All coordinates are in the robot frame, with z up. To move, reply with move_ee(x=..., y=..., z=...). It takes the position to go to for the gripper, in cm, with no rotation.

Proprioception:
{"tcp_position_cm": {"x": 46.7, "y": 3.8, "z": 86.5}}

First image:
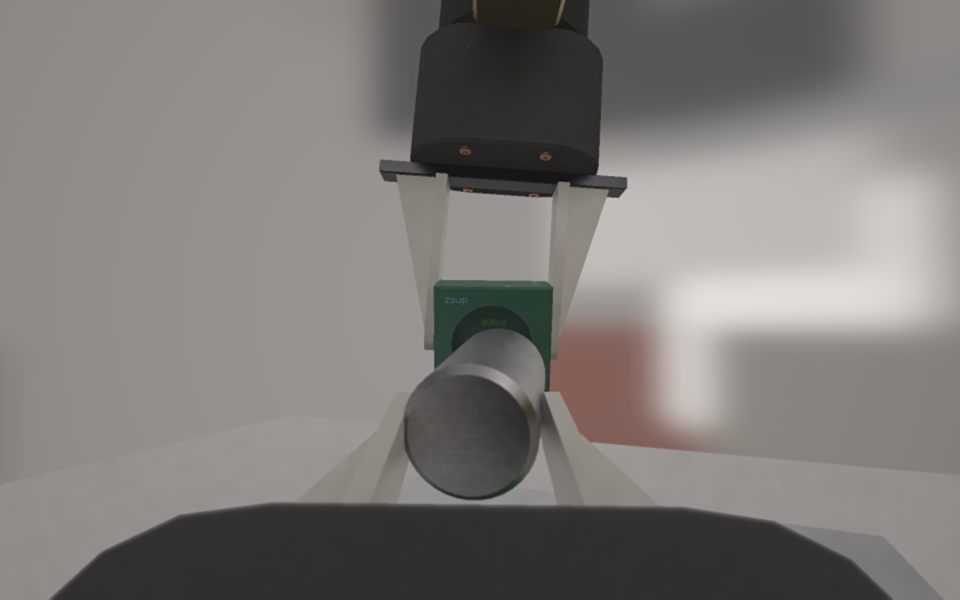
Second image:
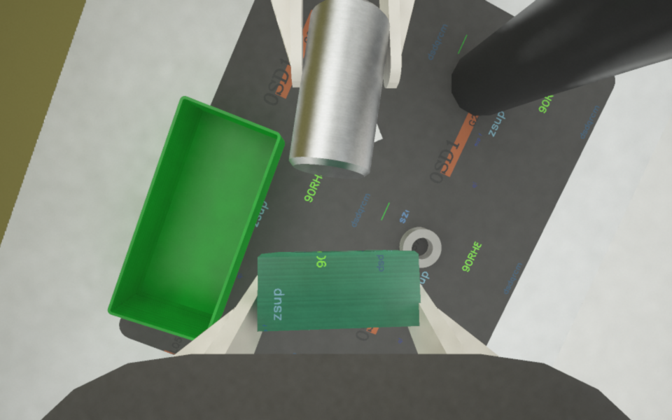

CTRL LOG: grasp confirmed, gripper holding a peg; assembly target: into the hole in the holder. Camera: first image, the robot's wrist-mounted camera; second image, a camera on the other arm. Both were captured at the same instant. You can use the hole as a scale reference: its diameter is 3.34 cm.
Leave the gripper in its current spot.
move_ee(x=46.7, y=3.8, z=86.5)
